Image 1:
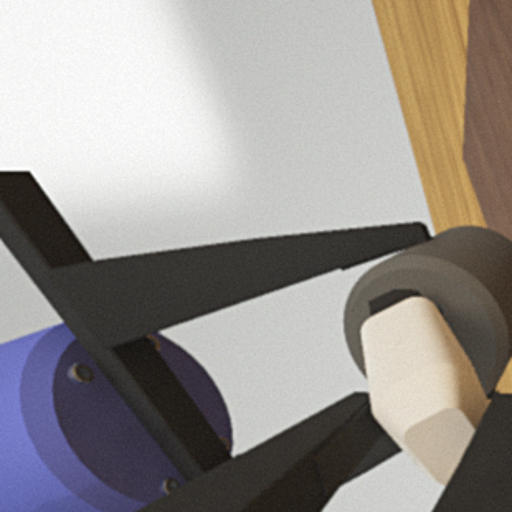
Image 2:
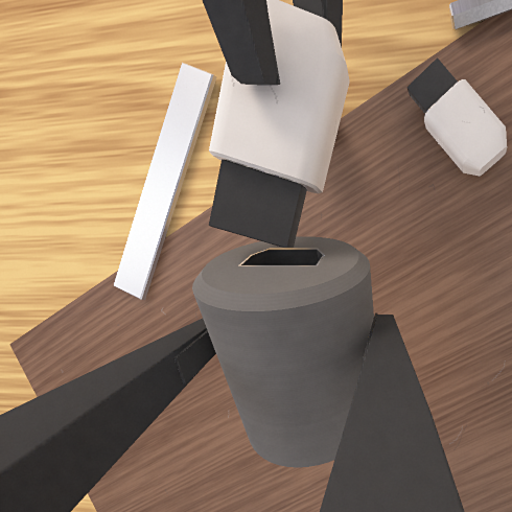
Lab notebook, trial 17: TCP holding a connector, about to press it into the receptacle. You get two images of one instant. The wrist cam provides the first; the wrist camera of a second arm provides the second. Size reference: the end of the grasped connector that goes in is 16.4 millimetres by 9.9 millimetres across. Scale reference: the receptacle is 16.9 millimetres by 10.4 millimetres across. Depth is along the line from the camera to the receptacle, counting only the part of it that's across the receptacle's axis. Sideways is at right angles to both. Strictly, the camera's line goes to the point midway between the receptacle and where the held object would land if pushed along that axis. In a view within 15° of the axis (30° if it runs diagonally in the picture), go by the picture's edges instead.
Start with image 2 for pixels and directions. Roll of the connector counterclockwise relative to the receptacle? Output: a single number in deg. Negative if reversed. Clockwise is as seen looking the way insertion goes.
+3
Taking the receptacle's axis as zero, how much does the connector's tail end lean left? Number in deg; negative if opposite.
-24
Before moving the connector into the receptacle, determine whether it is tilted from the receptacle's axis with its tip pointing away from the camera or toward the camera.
Toward
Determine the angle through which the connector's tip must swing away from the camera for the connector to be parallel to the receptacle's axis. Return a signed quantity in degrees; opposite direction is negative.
+13
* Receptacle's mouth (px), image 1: (430, 338)
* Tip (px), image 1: (410, 321)
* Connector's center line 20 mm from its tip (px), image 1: (424, 366)
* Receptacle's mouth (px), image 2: (286, 256)
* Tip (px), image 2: (256, 238)
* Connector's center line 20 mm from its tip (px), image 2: (275, 149)
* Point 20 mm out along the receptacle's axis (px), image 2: (267, 165)
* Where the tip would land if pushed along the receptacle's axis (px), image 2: (260, 257)
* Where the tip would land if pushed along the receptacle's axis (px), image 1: (418, 314)
